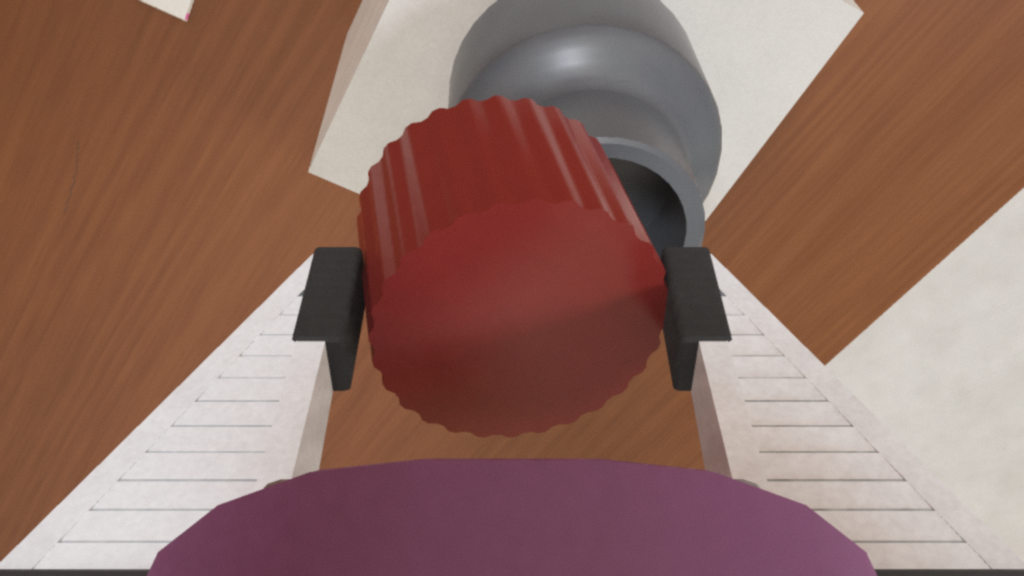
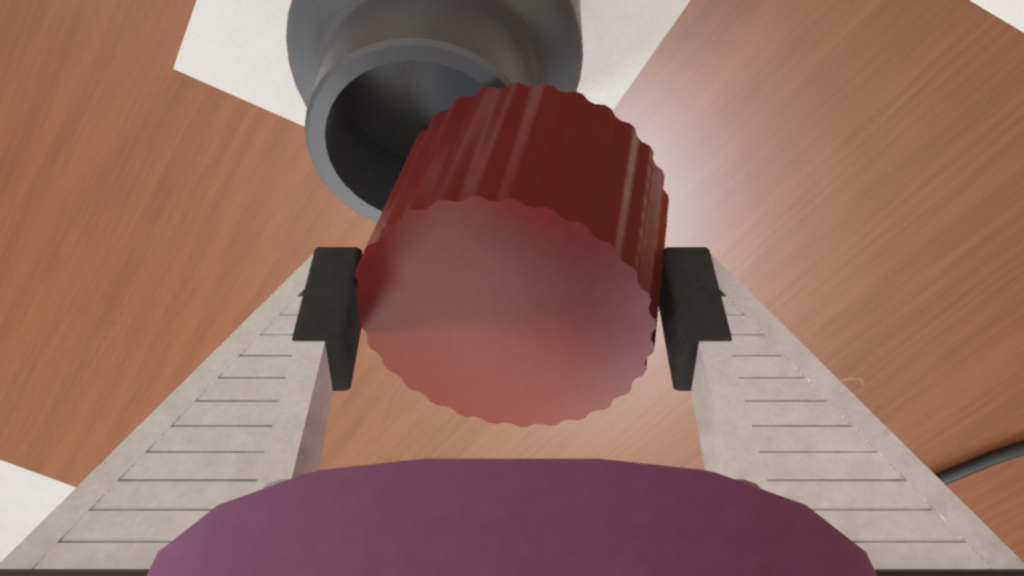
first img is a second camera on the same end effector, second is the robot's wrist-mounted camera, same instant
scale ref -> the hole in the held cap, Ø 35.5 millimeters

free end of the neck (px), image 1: (597, 235)
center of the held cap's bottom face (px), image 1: (489, 215)
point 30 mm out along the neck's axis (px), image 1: (619, 360)
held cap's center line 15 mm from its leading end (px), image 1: (506, 274)
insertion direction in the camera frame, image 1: [-0.03, -0.59, 0.81]
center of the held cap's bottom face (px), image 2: (534, 201)
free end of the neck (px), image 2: (420, 145)
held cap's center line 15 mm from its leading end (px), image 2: (517, 265)
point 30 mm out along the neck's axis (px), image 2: (397, 281)
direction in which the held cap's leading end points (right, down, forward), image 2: [0.18, -0.64, 0.75]
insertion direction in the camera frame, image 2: [0.03, -0.67, 0.74]
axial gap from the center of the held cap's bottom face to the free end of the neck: 4.2 mm
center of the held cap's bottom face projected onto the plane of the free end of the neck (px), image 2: (535, 184)
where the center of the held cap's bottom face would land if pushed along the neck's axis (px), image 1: (489, 200)

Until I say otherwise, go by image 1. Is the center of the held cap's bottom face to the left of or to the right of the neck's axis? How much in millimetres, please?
left, 16.2 mm

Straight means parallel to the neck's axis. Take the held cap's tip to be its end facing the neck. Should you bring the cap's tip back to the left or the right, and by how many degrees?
The right, 9°

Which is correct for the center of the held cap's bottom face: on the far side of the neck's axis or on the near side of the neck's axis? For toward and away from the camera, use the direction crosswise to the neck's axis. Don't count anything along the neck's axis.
near side

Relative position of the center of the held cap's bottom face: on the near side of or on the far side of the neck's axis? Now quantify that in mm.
near side, 8.3 mm

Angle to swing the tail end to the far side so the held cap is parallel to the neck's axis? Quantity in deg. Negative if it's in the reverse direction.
-2

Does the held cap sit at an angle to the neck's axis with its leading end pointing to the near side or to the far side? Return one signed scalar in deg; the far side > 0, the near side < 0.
-2

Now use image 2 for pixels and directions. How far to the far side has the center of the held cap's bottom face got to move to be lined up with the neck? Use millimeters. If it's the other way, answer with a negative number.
-5.0

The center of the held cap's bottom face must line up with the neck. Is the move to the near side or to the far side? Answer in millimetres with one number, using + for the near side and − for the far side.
5.0
